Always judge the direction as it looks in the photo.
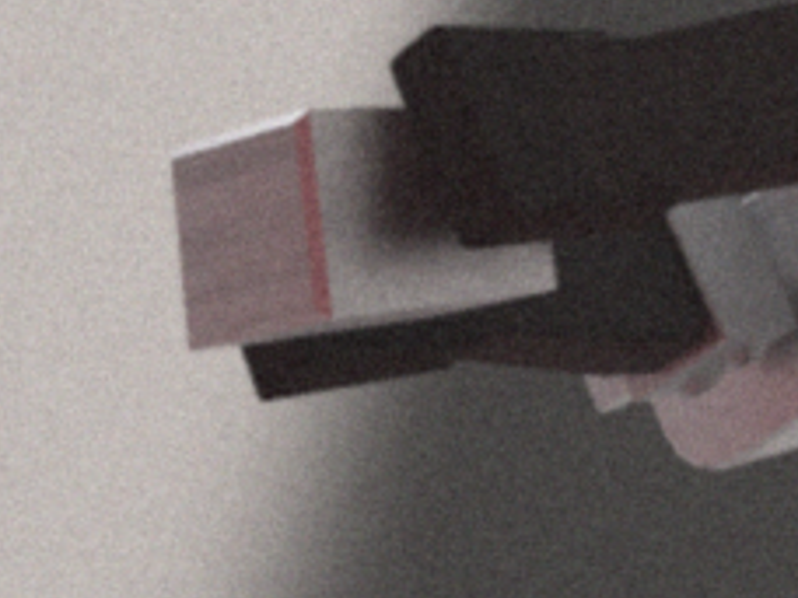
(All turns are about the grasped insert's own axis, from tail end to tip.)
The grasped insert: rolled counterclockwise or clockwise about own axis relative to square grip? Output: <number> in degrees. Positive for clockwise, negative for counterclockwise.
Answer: 19
